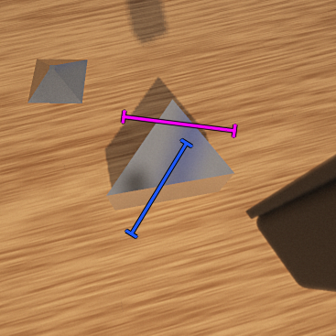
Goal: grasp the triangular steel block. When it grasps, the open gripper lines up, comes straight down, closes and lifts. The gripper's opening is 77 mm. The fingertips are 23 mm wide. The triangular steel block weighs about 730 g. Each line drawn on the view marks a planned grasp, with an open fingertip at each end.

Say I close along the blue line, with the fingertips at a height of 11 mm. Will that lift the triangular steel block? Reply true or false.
false
